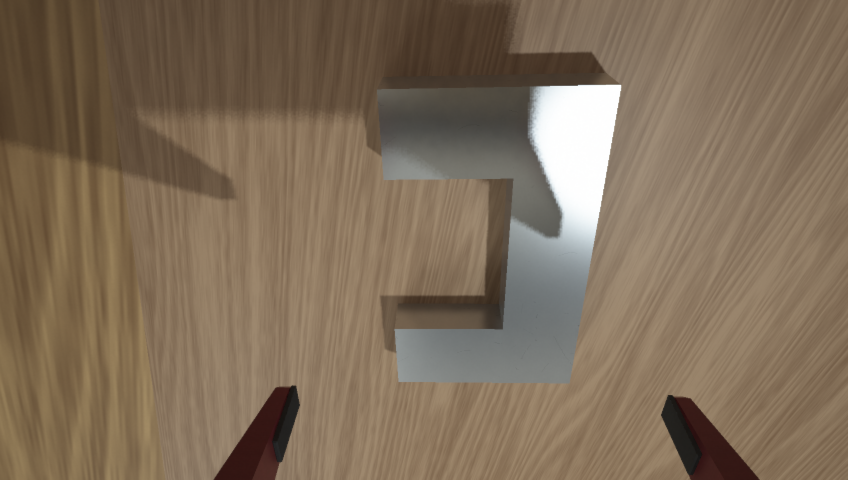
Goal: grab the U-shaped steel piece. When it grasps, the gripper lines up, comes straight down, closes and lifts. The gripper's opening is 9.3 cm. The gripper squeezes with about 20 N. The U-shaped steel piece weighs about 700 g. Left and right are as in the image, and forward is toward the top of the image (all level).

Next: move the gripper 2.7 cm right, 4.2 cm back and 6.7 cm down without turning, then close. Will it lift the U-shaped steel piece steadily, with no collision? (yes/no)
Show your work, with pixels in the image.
Open fingertips: (417, 342) and (643, 347)
Their height above the table: 0.6 cm
Way in: a finger hits the U-shaped steel piece at (413, 364).
Answer: no

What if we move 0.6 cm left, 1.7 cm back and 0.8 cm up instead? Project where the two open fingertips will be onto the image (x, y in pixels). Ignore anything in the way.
(276, 460) and (635, 471)

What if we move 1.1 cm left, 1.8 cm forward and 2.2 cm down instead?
(271, 286) and (609, 292)
